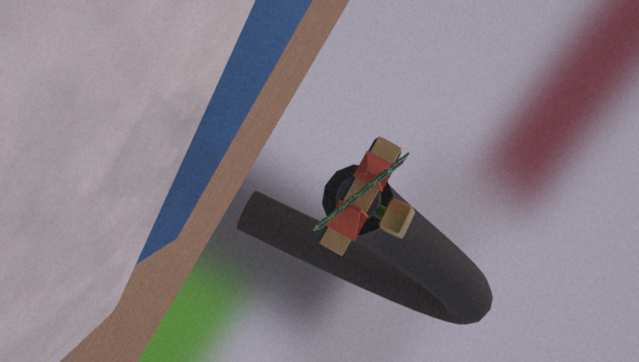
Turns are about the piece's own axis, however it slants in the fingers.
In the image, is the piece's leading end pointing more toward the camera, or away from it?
Toward
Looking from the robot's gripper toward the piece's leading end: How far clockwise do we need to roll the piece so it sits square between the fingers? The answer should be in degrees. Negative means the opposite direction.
23
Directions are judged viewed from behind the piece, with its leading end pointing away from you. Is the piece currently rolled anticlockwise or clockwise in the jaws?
Anticlockwise
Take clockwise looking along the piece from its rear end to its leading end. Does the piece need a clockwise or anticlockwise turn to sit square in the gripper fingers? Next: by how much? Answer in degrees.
Clockwise, 23°
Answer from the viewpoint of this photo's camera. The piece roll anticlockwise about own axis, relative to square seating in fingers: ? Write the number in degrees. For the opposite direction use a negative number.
-23
